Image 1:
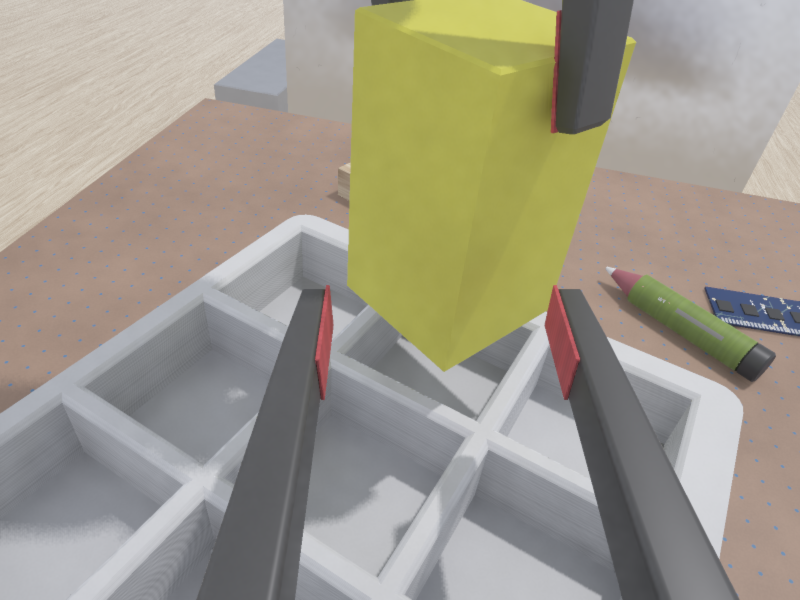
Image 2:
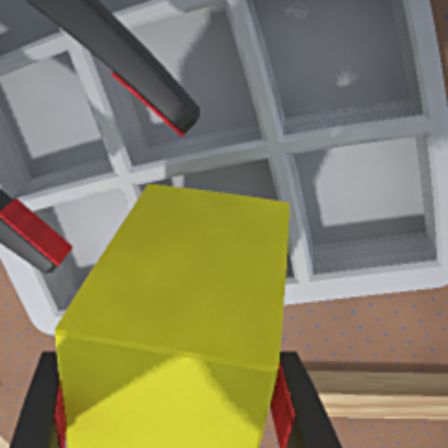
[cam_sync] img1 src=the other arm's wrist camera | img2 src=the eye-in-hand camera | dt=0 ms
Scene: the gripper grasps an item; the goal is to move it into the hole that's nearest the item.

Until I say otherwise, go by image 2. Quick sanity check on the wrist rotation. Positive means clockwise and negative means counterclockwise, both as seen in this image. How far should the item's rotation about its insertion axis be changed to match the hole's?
-20°

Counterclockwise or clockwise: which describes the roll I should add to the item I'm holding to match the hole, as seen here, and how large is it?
Counterclockwise, 20°.

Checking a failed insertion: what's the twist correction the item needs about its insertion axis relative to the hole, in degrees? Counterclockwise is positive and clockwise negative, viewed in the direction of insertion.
20°

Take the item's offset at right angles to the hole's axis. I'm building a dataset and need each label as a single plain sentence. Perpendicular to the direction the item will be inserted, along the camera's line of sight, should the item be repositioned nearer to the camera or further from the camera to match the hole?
It should be repositioned further from the camera.
